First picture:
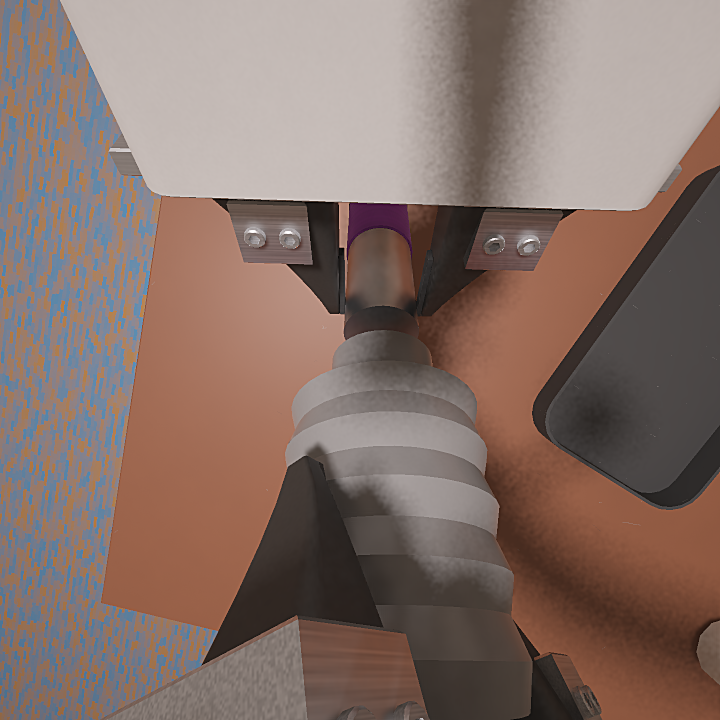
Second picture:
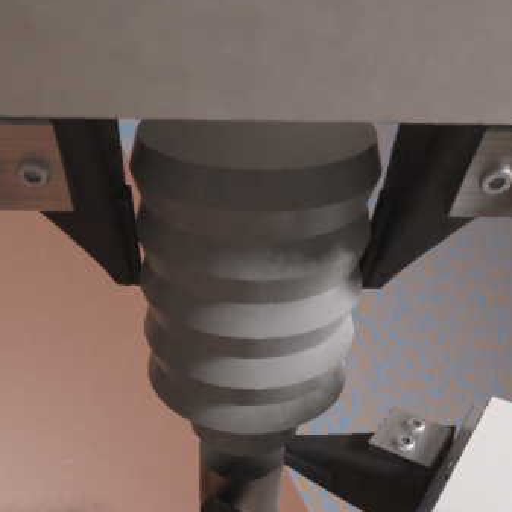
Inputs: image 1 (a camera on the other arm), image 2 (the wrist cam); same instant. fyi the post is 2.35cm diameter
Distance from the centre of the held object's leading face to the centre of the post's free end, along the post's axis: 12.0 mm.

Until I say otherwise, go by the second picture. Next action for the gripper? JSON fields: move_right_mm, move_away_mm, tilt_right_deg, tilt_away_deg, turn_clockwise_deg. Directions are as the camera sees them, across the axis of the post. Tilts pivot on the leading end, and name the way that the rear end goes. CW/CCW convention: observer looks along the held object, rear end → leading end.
{"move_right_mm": -0.3, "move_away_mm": 0.1, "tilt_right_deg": 1, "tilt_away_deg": 0, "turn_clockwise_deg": 0}
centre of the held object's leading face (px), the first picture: (381, 363)
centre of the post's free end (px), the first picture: (381, 333)
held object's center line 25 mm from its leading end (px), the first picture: (384, 441)
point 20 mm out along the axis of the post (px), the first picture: (382, 386)
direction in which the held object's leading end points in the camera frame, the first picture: [0.01, -0.78, 0.62]
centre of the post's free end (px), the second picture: (241, 446)
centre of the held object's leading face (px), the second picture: (244, 415)
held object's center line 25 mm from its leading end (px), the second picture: (247, 338)
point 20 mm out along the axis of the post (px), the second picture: (244, 392)
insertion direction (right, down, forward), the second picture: [-0.01, 0.81, 0.59]
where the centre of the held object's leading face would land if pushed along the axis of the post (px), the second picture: (242, 447)
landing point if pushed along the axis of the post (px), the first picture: (381, 332)
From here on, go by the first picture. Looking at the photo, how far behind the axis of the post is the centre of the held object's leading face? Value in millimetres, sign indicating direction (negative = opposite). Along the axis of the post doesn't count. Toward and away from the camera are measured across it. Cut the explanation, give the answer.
0
